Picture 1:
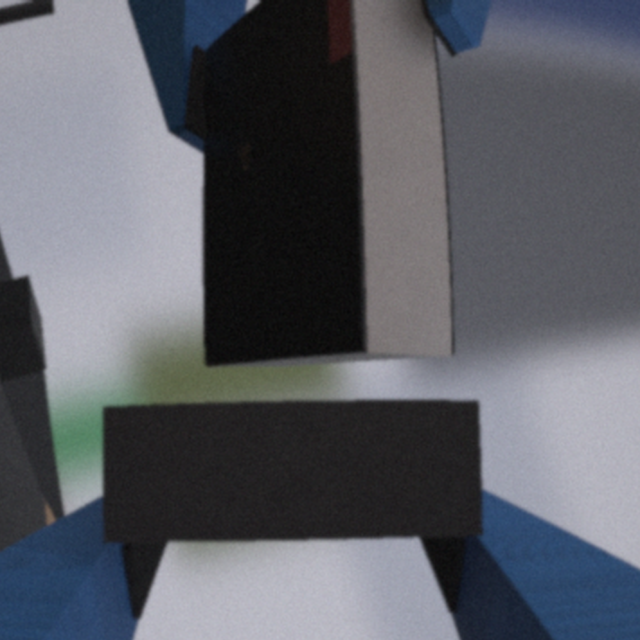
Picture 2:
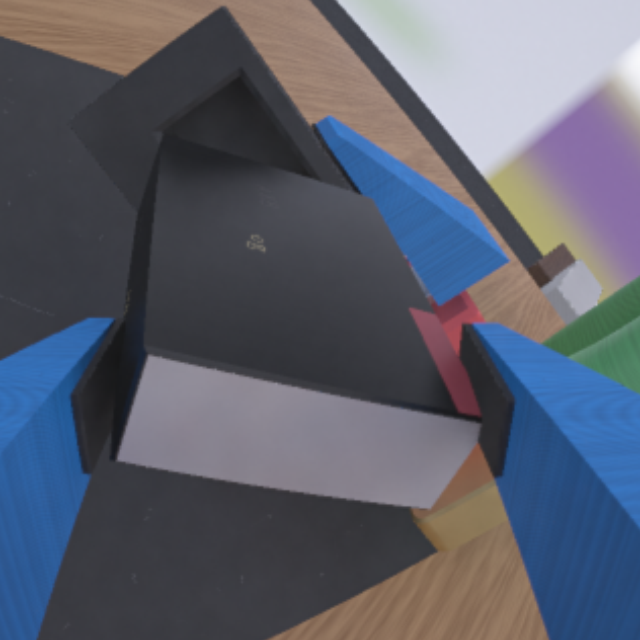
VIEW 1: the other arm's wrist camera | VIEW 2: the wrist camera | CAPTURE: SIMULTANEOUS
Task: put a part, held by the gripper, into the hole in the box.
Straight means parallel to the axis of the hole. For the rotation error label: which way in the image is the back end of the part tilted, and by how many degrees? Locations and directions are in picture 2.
Right, 6°
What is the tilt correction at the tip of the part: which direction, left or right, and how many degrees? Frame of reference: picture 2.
Right, 6°
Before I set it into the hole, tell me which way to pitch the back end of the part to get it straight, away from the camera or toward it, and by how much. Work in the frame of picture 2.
Toward the camera by 8°
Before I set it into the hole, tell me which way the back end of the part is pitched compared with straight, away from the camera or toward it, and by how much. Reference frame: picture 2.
Away from the camera by 8°
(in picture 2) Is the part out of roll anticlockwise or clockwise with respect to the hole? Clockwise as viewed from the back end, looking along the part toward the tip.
anticlockwise
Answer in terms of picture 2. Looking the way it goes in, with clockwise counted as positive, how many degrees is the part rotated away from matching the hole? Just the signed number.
-35
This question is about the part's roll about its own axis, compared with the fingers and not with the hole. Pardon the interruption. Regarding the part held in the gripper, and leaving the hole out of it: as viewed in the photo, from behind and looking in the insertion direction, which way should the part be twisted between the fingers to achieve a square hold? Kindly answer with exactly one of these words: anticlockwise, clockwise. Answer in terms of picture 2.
anticlockwise
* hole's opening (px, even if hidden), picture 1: (321, 432)
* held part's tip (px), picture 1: (314, 361)
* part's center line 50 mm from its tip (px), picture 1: (310, 144)
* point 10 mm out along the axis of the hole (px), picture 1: (320, 385)
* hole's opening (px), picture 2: (262, 191)
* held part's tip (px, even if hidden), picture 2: (255, 204)
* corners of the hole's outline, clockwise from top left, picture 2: (160, 133), (239, 76), (360, 248), (285, 296)
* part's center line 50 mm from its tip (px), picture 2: (277, 309)
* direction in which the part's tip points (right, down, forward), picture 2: [-0.19, -0.55, 0.82]
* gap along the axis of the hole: 15.7 mm
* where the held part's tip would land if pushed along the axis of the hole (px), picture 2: (256, 189)
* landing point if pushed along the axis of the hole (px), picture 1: (316, 433)
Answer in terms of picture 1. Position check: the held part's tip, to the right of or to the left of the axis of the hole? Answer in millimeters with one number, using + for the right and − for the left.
-1.2
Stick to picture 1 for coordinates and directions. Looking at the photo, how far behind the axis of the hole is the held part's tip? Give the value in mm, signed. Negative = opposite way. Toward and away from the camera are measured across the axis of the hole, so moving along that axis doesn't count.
1.6
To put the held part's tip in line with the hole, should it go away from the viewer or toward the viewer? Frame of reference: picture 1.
toward
